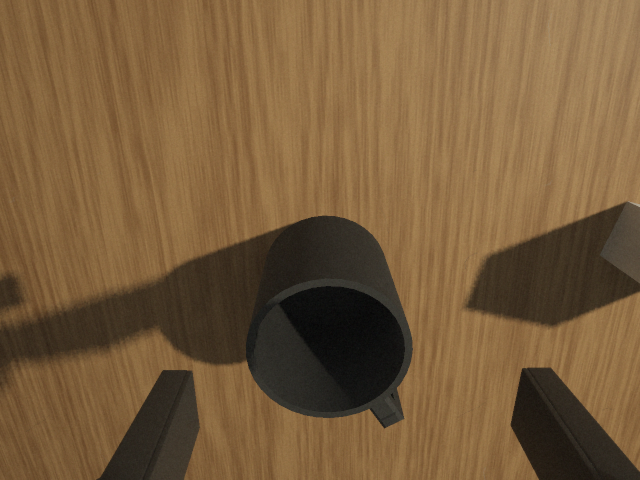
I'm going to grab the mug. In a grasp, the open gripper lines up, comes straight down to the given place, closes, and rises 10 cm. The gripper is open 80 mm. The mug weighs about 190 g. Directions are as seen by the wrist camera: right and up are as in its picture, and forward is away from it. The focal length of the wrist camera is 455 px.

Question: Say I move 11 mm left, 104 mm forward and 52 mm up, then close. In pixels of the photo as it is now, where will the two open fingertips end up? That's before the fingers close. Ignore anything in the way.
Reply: (232, 214) and (398, 213)

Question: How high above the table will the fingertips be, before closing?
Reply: 41 mm

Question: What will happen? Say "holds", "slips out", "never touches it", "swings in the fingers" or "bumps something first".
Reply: never touches it

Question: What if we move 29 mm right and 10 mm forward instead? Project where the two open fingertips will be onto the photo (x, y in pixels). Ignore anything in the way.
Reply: (312, 386) and (604, 384)

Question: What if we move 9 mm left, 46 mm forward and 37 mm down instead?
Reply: (206, 459) and (434, 457)

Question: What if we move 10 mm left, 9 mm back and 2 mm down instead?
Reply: (140, 420) and (487, 417)
